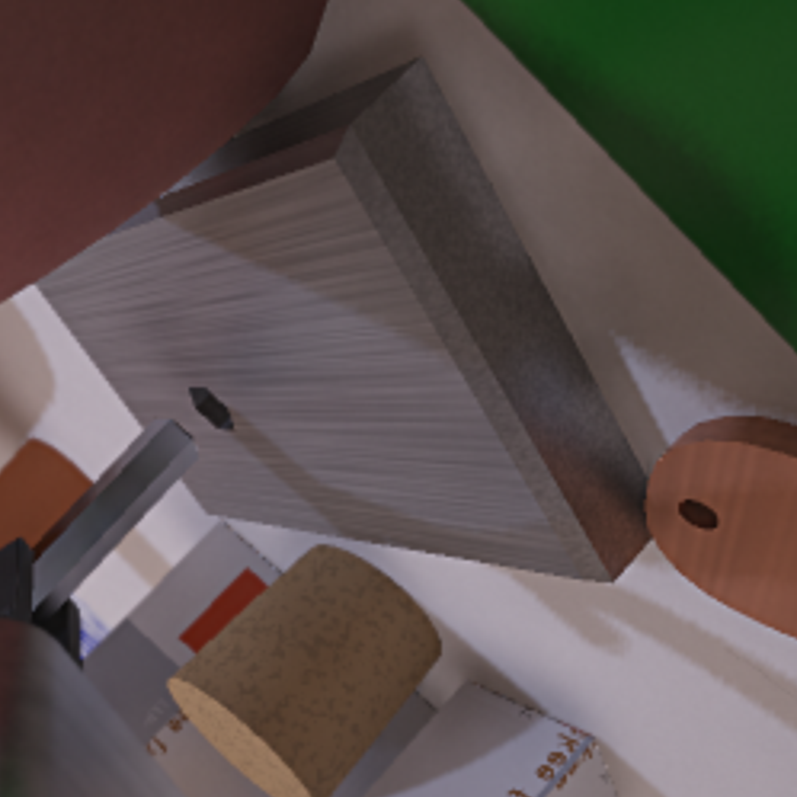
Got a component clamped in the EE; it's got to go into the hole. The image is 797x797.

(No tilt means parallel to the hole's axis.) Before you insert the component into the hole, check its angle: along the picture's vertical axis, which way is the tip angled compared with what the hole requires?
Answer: Up
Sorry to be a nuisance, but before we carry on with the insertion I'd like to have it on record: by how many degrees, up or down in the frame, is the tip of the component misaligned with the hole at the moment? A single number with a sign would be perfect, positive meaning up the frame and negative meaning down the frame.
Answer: +2°
